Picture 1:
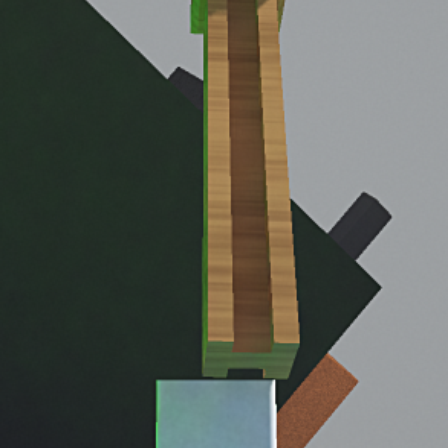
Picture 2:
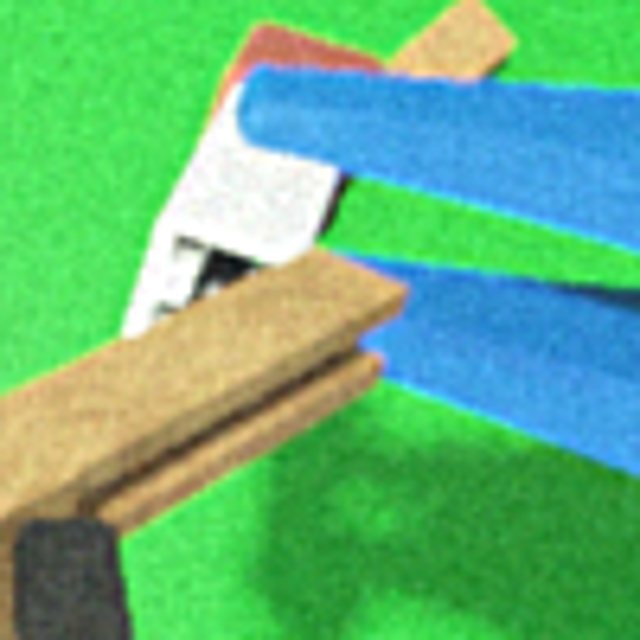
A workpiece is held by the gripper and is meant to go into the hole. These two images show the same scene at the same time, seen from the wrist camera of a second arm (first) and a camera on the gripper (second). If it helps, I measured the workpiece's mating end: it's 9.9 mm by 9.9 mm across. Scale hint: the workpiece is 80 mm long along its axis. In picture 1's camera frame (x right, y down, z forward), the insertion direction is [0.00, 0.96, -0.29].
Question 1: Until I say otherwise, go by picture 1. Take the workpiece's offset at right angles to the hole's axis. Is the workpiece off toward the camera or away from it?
toward
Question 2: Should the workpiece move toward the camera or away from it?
away
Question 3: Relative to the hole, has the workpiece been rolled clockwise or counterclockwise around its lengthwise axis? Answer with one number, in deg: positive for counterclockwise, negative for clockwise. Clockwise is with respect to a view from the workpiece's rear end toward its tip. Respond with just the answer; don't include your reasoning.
3
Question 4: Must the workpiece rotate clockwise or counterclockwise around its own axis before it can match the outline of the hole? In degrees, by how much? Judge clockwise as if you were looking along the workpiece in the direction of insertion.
Clockwise, 3°
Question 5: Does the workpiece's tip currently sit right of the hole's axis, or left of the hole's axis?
Right
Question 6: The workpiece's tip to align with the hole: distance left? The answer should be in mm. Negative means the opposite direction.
4.0
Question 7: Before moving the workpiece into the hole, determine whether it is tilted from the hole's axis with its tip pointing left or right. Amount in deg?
0°
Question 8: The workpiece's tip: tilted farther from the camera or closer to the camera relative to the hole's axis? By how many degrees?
Closer, 21°
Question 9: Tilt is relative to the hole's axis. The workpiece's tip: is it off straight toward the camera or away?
Toward, by 21°.
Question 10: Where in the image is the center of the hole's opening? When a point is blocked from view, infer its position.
(215, 381)
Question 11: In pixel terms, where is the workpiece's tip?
(249, 360)
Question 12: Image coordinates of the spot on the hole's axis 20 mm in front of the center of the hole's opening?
(214, 221)
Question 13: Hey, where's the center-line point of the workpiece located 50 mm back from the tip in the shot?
(239, 35)
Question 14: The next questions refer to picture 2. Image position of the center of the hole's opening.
(213, 298)
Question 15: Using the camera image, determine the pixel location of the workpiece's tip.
(345, 315)
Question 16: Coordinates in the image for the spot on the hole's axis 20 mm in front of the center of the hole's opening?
(172, 389)
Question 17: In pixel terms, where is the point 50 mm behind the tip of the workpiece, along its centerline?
(36, 483)
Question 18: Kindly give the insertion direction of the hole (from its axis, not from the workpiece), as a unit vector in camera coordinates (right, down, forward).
[0.32, -0.48, 0.82]
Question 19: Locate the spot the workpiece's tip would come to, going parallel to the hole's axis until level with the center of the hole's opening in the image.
(348, 306)
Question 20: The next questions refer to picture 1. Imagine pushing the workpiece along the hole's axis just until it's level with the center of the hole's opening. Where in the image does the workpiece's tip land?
(249, 379)
